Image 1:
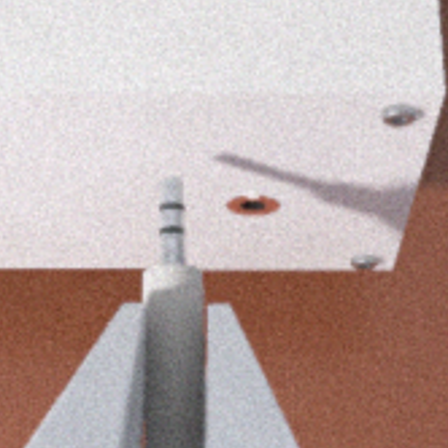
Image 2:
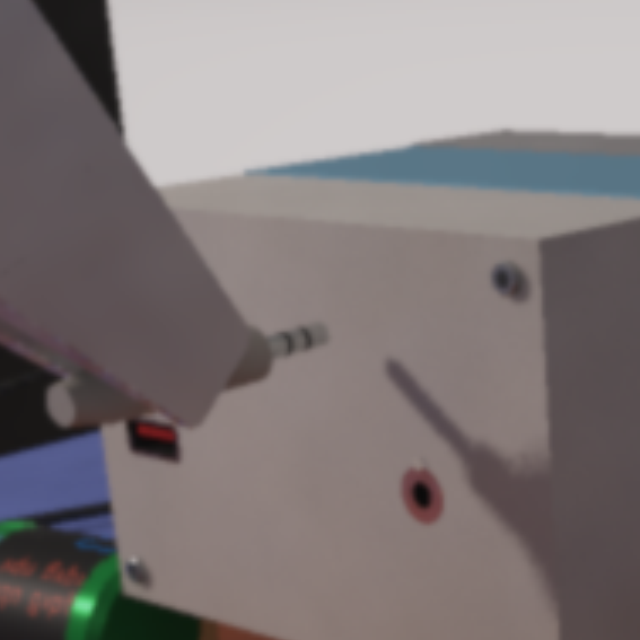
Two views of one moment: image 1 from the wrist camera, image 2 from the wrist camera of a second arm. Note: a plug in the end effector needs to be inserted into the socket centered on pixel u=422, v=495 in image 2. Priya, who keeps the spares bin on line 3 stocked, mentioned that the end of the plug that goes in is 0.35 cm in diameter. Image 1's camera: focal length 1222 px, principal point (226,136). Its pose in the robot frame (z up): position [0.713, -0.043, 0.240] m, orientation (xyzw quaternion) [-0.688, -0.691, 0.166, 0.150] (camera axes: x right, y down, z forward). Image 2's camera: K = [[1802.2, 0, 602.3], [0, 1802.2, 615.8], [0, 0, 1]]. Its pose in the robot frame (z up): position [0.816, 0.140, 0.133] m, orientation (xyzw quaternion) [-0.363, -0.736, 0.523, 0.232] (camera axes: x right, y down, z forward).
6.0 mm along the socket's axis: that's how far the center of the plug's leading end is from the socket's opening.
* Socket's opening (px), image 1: (253,205)
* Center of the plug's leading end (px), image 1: (171,179)
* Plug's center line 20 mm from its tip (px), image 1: (173,316)
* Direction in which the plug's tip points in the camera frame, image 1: [-0.04, -0.90, 0.42]
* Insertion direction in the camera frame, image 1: [0.01, -0.90, 0.44]
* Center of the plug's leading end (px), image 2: (323,333)
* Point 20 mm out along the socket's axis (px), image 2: (321,530)
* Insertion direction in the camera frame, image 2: [0.63, -0.29, 0.72]
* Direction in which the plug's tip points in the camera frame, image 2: [0.59, -0.31, 0.74]
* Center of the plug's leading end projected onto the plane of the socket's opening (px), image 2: (353,325)
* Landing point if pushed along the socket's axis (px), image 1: (172,141)
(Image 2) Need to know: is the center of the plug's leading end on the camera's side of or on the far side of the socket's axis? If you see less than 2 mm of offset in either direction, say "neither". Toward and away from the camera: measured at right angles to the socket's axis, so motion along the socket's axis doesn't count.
Far side
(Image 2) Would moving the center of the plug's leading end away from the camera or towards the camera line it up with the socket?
Towards
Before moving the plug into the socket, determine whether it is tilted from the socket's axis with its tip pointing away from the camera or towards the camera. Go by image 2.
Away
